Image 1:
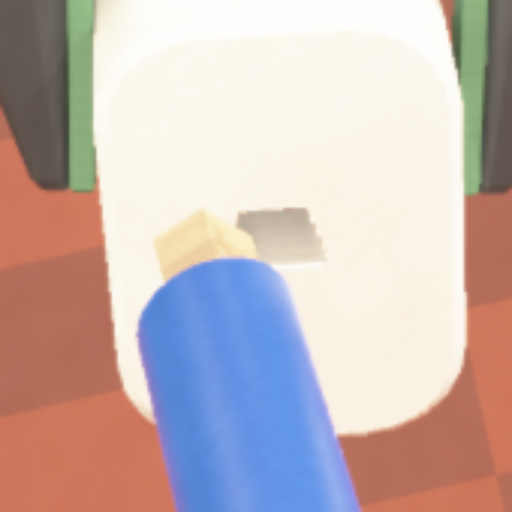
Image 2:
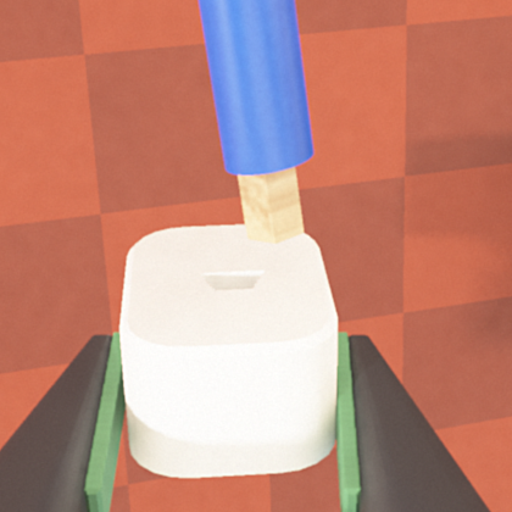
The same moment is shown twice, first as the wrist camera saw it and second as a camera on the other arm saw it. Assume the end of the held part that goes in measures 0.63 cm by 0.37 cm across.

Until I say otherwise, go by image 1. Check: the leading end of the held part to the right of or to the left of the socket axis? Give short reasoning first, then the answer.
Tip at (193, 241), socket at (274, 239)
Gap along the axis ≈ 7.9 mm
Pushed straight in, it lands at (189, 179)
Its miss has a component of 79.6 px to the left
Scale that way ≈ 15.14 px/mm
Offset = 79.6 / 15.14 = 5.3 mm
Answer: left
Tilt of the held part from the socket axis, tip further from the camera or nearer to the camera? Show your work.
Tip at (193, 241)
20 mm back along its center line: (245, 430)
If it were straight, that would be at (203, 420)
The difference has a component of 13.8 px further from the camera
At about 14.22 px/mm, that's 13.8 / 14.22 = 1.0 mm
Its tail end leans asin(1.0 / 20) = 3° that way, so its tip points nearer to the camera
Answer: nearer
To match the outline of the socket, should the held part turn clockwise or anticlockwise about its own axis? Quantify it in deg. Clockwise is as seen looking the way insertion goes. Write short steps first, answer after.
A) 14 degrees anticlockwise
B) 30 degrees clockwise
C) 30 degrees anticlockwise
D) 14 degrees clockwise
Across its tip, its midline runs from (153, 267) to (234, 215)
Matched to the socket, that would run from (144, 247) to (241, 235)
So it's rolled about 30° anticlockwise
Answer: B
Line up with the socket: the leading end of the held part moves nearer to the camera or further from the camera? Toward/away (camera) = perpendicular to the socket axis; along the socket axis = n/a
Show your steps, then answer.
Image 1: tip at (193, 241), socket at (274, 239)
Image 2: tip at (280, 235), socket at (232, 280)
Let g be the gap along the axis, d the offset away from image 1's camera, and s the offset to the right in image 1
s ≈ -5.3 mm
In image 1 it looks -0.3 mm out along the axis: 0.52 g + 0.86 d + 0.02 s = -0.3
In image 2 it looks 4.9 mm out along the axis: 0.9 g + 0.45 d - 0.01 s = 4.9
Solving: g = 7.9 mm, d = -5.0 mm
Answer: further
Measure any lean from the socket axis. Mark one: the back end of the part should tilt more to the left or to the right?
left
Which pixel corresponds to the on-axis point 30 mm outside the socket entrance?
(301, 505)
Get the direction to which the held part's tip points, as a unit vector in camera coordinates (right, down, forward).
[-0.22, -0.62, 0.75]
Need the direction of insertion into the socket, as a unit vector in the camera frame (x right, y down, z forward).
[-0.11, -0.60, 0.80]
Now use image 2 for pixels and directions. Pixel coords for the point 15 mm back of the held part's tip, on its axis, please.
(261, 104)
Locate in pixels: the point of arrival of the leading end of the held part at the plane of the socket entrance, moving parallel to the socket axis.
(281, 298)
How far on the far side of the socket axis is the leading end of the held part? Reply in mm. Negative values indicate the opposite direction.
-4.7
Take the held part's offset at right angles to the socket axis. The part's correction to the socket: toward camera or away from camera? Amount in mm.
Away from camera, 4.7 mm.
